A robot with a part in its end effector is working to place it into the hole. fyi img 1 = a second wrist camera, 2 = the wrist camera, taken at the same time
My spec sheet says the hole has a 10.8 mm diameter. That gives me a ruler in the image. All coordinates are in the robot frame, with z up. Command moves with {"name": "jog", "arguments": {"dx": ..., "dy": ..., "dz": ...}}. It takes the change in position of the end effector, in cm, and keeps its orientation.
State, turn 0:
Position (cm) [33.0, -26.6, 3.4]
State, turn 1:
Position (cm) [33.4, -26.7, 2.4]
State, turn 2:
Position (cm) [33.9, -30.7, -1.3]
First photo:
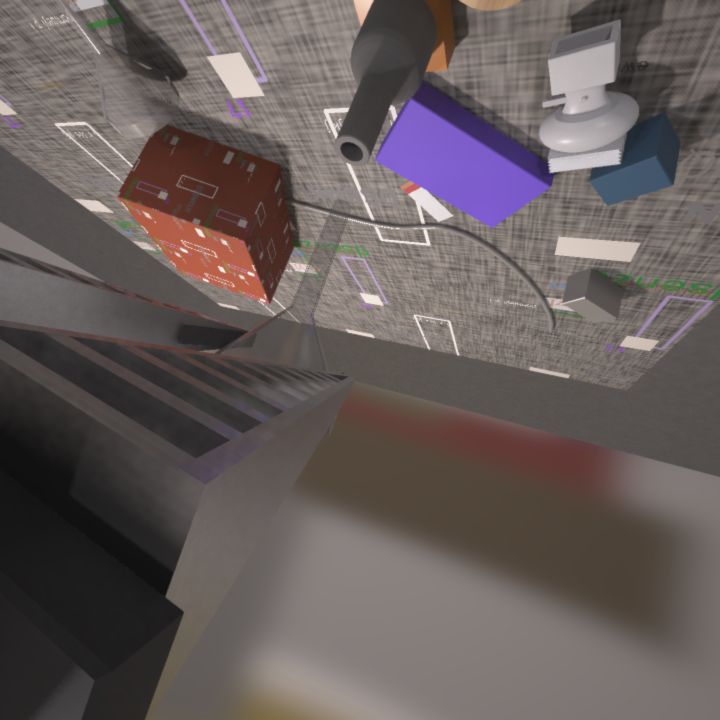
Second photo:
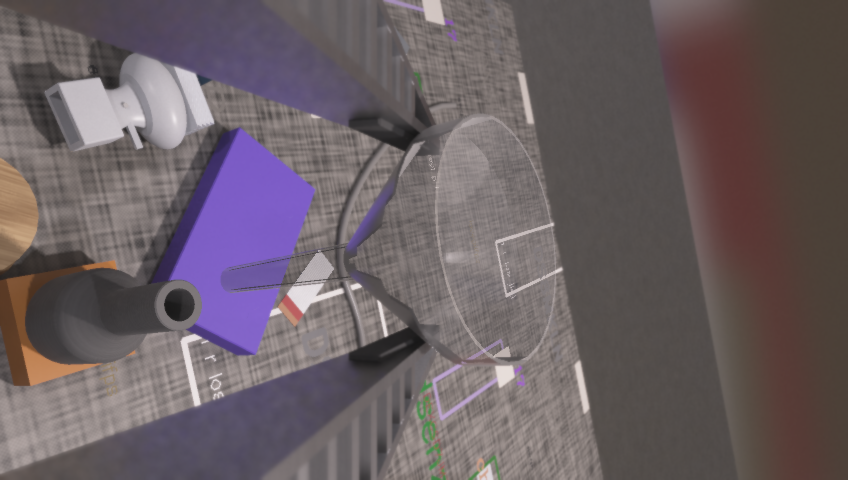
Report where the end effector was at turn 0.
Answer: [33.0, -26.6, 3.4]

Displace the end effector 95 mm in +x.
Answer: {"name": "jog", "arguments": {"dx": 9.5, "dy": 0.0, "dz": 0.0}}

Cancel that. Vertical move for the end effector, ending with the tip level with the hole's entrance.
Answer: {"name": "jog", "arguments": {"dx": 0.0, "dy": 0.0, "dz": -2.7}}
